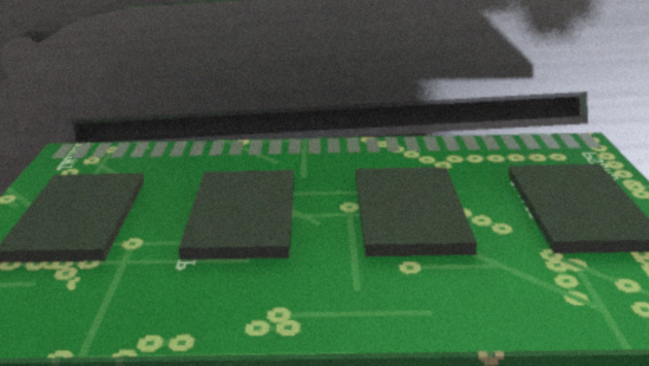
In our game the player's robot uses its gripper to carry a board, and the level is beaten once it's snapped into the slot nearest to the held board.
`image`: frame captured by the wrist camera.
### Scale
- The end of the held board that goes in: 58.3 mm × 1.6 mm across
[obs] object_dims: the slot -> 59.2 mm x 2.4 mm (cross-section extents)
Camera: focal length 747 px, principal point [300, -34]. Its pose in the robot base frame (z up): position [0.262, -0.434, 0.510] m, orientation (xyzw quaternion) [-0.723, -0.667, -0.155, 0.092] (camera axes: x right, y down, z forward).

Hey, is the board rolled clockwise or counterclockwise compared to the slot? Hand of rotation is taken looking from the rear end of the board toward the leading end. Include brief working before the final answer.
Across its leading end, its midline runs from [57, 150] to [591, 139]
Matched to the slot, that would run from [58, 158] to [591, 130]
So it's rolled about 2° clockwise
Final answer: Clockwise
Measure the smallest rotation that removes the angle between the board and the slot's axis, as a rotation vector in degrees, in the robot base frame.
[0, -3, -1]
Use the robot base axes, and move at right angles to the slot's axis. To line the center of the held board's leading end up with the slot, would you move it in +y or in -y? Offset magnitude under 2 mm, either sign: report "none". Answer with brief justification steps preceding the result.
Move right ≈ 0.3 mm, along [0.04, 0.93, 0.37]
Move away from the camera ≈ 0.0 mm, along [1.00, -0.04, -0.02]
y: 0.3 × 0.93 + 0.0 × -0.04 = 0.3 mm
Final answer: none
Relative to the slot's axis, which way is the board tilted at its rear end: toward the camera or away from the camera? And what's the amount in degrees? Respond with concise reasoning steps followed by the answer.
If it were straight, the board would be seen about 19° from end-on
It's seen about 23° from end-on
Its rear end leans 23 - 19 = 4° away from the camera, so its leading end points toward the camera
Final answer: 4 degrees away
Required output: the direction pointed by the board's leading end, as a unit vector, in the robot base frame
[-0.06, 0.37, -0.93]
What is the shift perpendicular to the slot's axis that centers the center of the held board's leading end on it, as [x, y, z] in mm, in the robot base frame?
[0.0, 0.3, 0.1]
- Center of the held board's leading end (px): [322, 144]
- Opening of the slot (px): [324, 122]
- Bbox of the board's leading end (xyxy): [56, 131, 592, 157]
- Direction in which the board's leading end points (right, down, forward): [0.02, -0.16, 0.99]
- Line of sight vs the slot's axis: 18 degrees
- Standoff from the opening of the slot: 7.8 mm
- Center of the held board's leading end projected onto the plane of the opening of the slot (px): [322, 121]
